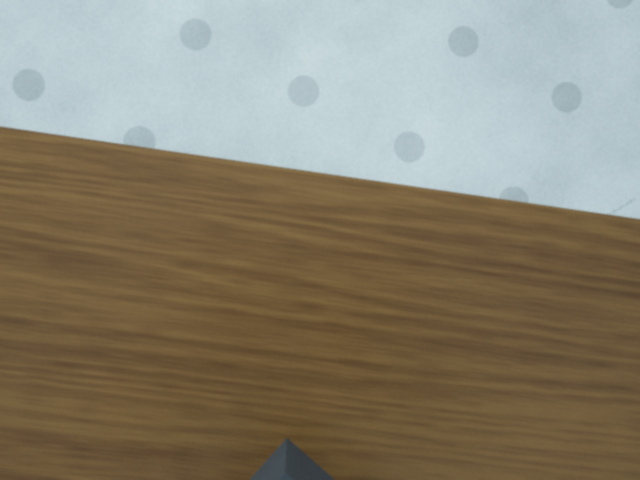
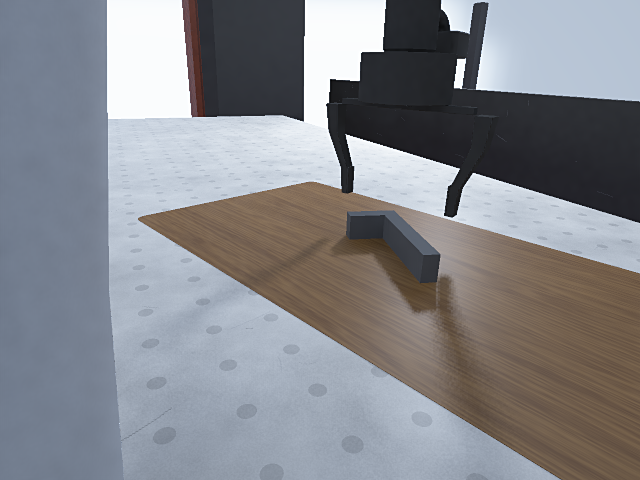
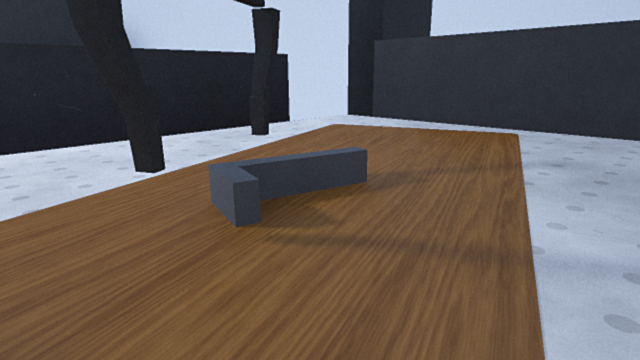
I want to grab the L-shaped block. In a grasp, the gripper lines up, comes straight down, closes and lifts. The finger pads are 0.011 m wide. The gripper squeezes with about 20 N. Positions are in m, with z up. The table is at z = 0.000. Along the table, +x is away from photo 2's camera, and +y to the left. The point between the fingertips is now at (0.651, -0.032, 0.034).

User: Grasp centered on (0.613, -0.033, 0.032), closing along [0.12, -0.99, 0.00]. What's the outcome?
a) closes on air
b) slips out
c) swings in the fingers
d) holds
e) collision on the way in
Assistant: a
